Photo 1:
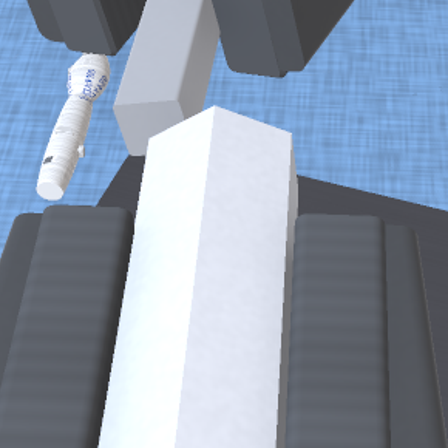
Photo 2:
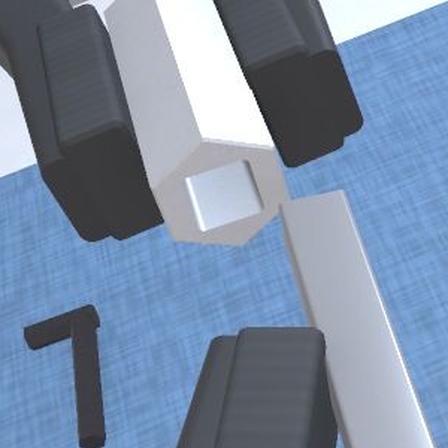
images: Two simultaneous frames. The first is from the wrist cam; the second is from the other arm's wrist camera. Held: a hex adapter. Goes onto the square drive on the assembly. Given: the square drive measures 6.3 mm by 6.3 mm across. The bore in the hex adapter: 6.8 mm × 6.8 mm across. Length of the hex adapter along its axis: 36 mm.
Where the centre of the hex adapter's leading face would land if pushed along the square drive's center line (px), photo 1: x=234, y=118
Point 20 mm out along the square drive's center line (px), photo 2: x=276, y=100
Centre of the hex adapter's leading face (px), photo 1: x=225, y=162
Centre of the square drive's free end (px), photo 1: x=153, y=128
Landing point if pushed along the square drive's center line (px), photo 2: x=233, y=235
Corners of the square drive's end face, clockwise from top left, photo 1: x=111, y=105, x=178, y=99, x=194, y=151, x=130, y=156
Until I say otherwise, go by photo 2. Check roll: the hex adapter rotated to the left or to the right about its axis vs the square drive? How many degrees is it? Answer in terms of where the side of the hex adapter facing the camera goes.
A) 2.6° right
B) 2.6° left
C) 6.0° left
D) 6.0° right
C
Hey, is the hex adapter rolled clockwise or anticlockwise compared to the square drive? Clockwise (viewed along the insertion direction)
Clockwise
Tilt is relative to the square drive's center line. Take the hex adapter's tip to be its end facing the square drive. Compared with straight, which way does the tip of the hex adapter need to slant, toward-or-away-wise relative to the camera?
Away from the camera
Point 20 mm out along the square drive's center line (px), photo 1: x=109, y=292
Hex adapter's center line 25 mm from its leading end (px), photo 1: x=200, y=407
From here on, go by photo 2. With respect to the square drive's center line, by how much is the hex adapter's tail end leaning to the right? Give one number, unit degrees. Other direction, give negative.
-3.0
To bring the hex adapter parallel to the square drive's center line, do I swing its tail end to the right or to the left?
Right
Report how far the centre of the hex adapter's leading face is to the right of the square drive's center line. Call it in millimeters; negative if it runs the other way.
-7.7
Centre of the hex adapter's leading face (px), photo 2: x=223, y=195
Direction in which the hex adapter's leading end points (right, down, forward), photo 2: [0.35, 0.62, -0.70]
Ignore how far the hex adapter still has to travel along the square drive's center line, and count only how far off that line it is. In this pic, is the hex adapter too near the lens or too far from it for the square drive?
Too near
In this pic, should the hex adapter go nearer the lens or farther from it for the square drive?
Farther
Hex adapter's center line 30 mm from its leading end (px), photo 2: x=172, y=45
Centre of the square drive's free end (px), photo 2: x=315, y=220
